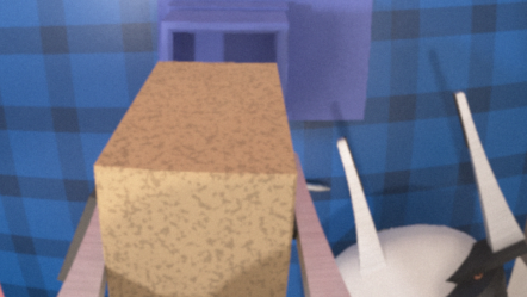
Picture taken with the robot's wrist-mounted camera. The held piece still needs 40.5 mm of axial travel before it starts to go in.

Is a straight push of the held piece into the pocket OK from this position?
Yes. It's lined up and straight, so guide it straight in.
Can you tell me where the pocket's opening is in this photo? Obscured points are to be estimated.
(224, 84)
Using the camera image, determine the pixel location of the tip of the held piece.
(216, 116)
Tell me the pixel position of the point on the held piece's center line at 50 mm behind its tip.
(206, 182)
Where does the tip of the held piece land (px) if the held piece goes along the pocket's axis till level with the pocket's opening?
(222, 82)
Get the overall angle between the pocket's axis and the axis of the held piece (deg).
0°
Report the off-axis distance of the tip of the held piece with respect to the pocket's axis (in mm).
1.3 mm
